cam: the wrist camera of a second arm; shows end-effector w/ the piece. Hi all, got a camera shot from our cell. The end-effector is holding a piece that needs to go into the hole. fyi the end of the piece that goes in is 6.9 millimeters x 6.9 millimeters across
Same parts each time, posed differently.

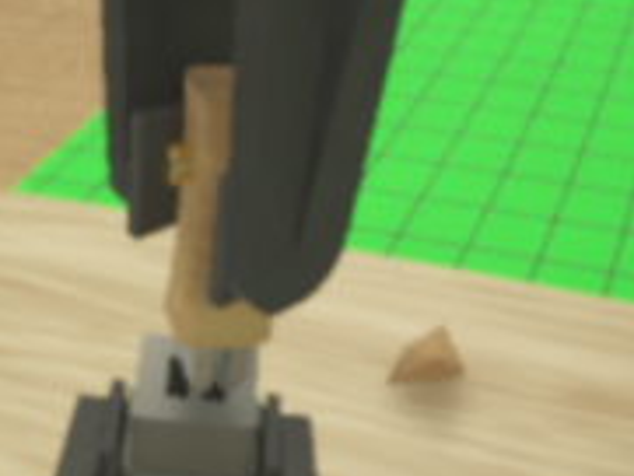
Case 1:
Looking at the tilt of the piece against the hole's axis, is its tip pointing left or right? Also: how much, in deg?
left, 1.0°
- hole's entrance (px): (197, 378)
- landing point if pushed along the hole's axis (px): (208, 390)
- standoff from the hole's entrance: 2.0 mm

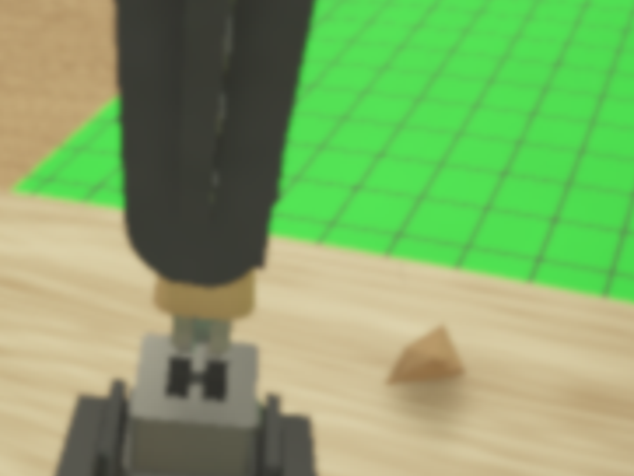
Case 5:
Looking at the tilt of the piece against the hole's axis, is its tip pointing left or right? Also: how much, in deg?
right, 0.4°
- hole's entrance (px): (197, 378)
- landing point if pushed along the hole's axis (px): (197, 378)
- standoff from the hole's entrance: 6.1 mm
